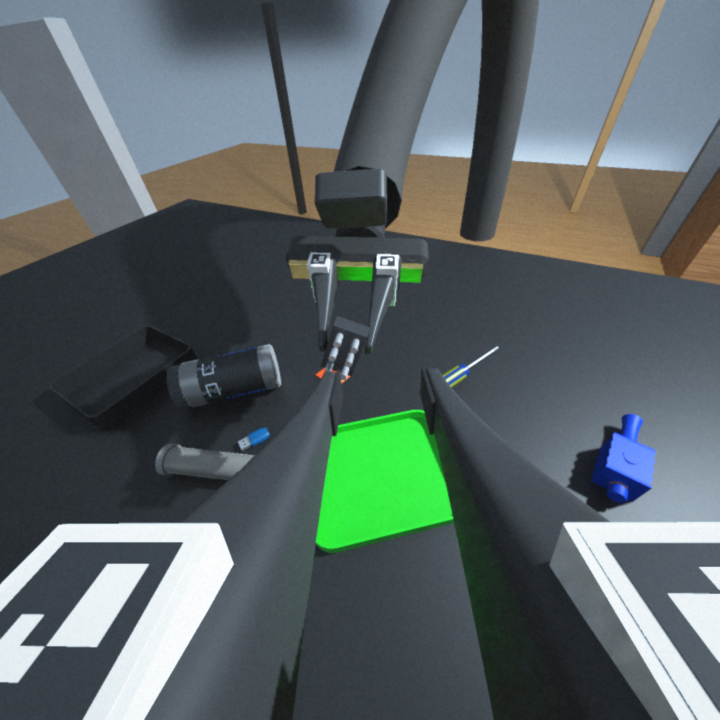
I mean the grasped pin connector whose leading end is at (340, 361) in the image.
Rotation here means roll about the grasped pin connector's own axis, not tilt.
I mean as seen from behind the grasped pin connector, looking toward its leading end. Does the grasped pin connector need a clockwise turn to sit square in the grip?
yes
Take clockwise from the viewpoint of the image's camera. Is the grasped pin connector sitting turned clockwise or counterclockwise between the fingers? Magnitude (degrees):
18° clockwise
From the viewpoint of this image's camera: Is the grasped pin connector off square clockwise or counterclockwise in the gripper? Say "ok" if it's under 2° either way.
clockwise
